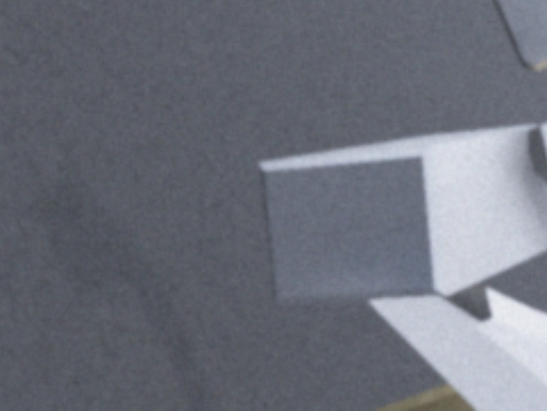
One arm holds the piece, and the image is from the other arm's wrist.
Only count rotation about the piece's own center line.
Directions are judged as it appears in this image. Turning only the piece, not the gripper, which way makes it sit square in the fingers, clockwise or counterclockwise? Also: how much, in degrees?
Counterclockwise, 17.6°
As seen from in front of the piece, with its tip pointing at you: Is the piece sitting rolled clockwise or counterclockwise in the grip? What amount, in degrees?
Clockwise, 17.6°
